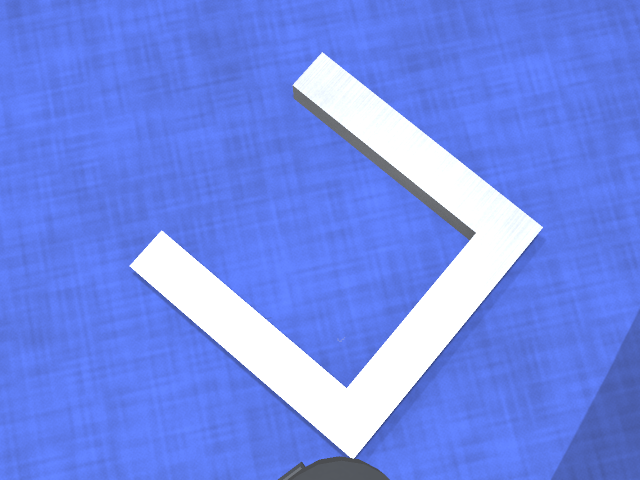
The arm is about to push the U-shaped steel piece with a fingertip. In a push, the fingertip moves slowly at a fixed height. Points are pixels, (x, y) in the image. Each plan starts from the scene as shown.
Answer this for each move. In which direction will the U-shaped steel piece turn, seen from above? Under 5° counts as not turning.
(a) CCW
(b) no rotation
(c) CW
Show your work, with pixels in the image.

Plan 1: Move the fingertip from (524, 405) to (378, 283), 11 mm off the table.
Center of mass: (360, 269)
The line of the push goes through the center of mass.
That leaves almost no lever to turn it.
Answer: b

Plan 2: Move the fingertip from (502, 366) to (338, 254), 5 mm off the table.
Center of mass: (360, 269)
Looking along the push, its line passes 1 mm right of the center of mass.
That leaves almost no lever to turn it.
Answer: b

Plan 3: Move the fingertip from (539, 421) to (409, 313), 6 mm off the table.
Center of mass: (360, 269)
Looking along the push, its line passes 1 mm left of the center of mass.
That leaves almost no lever to turn it.
Answer: b

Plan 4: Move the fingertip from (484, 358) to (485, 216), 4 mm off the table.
Center of mass: (360, 269)
Looking along the push, its line passes 51 mm right of the center of mass.
Pushing on the right turns it counterclockwise.
Answer: a

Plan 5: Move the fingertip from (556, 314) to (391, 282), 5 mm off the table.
Center of mass: (360, 269)
Looking along the push, its line passes 2 mm left of the center of mass.
That leaves almost no lever to turn it.
Answer: b
